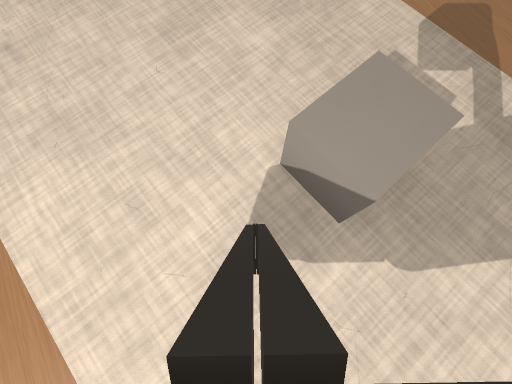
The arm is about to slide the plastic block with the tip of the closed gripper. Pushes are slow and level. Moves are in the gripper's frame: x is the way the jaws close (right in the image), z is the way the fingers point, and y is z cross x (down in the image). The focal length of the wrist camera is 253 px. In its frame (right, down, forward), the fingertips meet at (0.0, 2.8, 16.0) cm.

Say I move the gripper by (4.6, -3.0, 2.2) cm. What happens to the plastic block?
It slides along with almost no turn.

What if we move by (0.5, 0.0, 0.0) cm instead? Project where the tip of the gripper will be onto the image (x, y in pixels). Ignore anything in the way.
(263, 235)
